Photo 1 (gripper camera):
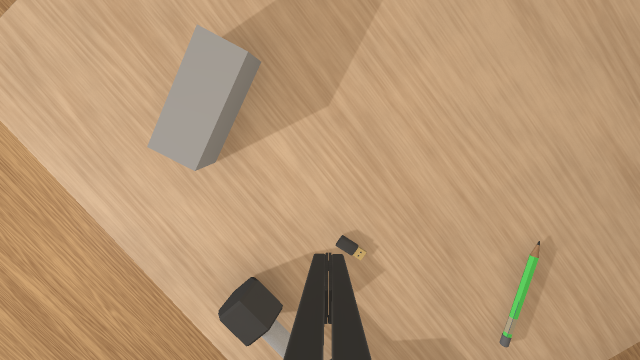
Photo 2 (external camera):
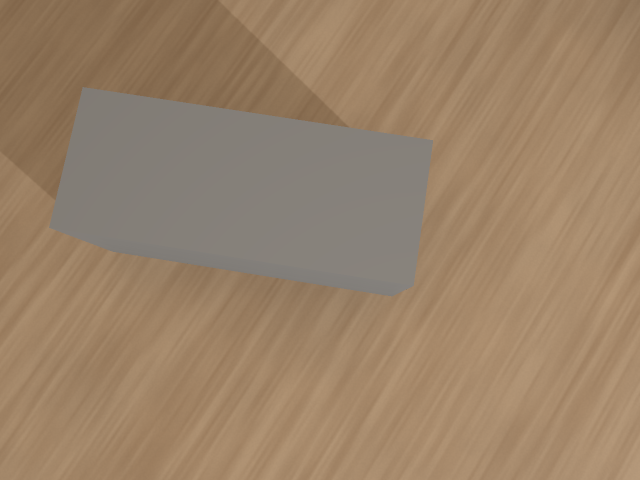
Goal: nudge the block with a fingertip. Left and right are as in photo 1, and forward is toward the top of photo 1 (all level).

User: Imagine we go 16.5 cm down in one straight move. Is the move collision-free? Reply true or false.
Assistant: true
